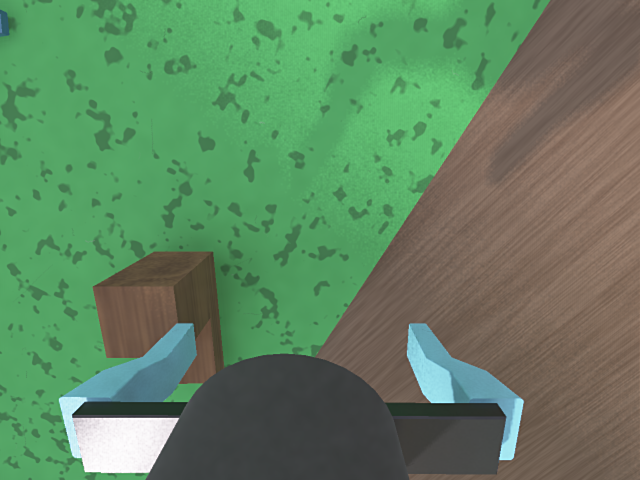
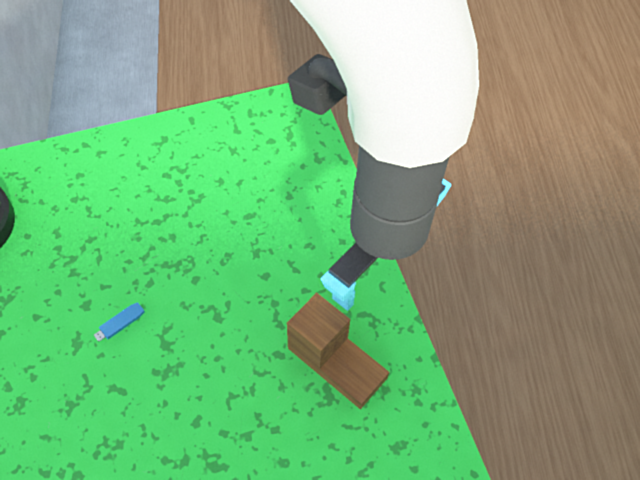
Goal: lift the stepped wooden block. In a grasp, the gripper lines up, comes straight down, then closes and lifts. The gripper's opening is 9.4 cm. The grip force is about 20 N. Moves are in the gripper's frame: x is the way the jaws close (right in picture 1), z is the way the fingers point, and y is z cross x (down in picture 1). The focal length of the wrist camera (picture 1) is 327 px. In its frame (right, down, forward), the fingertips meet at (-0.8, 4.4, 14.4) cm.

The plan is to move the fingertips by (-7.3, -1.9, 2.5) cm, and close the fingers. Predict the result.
It's held firmly, and lifts cleanly.

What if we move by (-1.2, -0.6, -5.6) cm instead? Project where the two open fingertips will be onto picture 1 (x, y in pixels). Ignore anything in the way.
(69, 432) and (415, 433)
